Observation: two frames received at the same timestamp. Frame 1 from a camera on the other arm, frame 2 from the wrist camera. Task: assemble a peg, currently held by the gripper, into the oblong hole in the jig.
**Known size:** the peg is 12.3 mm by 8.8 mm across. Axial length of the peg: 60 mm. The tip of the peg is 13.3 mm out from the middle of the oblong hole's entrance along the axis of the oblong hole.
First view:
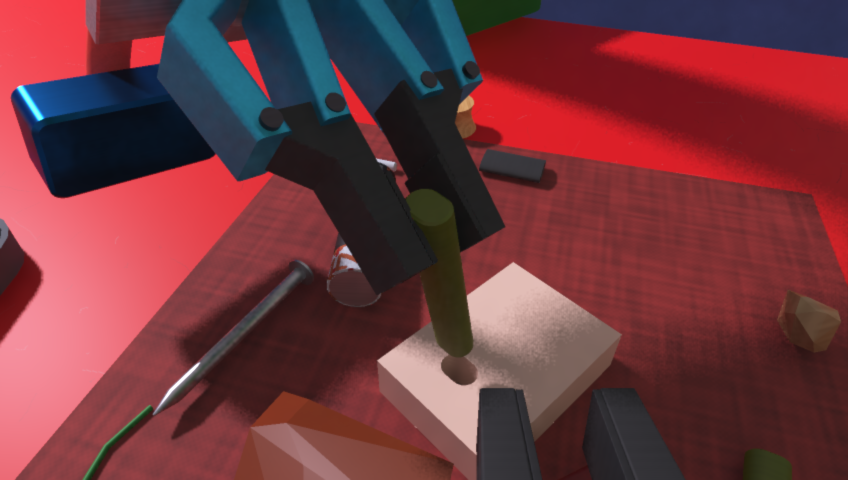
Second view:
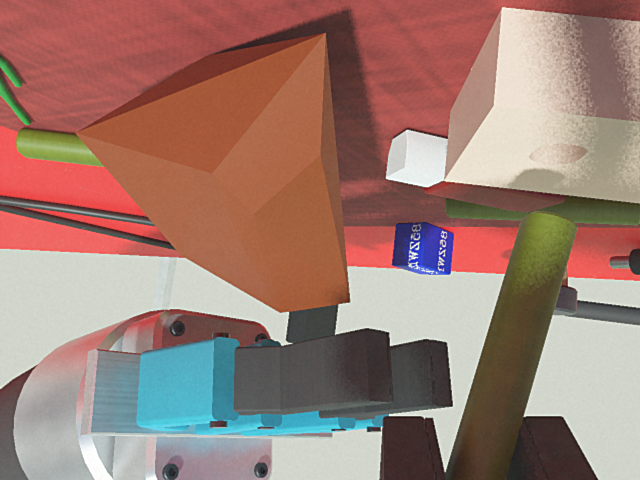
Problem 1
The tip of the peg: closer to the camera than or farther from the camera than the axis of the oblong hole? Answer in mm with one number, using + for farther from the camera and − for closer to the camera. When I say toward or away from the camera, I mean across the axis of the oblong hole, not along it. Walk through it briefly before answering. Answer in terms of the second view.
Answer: The second view: tip at (549, 220), oblong hole at (557, 154)
The first view: tip at (454, 341), oblong hole at (459, 369)
Let g be the gap along the axis, d the offset away from the second view's camera, and s the offset to the right in the second view
s ≈ -0.6 mm
In the second view it looks 12.0 mm out along the axis: 0.95 g + 0.31 d = 12.0
In the first view it looks -2.1 mm across the axis (right is positive): 0.92 d + 0.39 s = -2.1
Solving: g = 13.3 mm, d = -2.0 mm
Final answer: -2.0
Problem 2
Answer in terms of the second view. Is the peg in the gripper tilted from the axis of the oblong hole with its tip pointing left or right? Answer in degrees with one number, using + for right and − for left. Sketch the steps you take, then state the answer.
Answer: Tip at (549, 220)
30 mm back along its center line: (502, 379)
If it were straight, that would be at (538, 388)
The difference has a component of 35.9 px left
At about 6.01 px/mm, that's 35.9 / 6.01 = 6.0 mm
Its rear end leans asin(6.0 / 30) = 12° that way, so its tip points right
Final answer: 12
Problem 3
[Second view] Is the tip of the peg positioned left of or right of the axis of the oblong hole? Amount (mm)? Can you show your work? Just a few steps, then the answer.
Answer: Tip at (549, 220), oblong hole at (557, 154)
Gap along the axis ≈ 13.3 mm
Pushed straight in, it lands at (554, 151)
Its miss has a component of 3.4 px left
Scale that way ≈ 5.68 px/mm
Offset = 3.4 / 5.68 = 0.6 mm
Final answer: 0.6 mm left
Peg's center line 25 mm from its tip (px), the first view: (445, 294)
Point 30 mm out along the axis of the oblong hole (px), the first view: (464, 304)
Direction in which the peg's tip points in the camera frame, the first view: [0.14, 0.64, 0.75]
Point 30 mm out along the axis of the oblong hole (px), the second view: (546, 313)
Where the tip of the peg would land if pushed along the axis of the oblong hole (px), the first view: (452, 367)
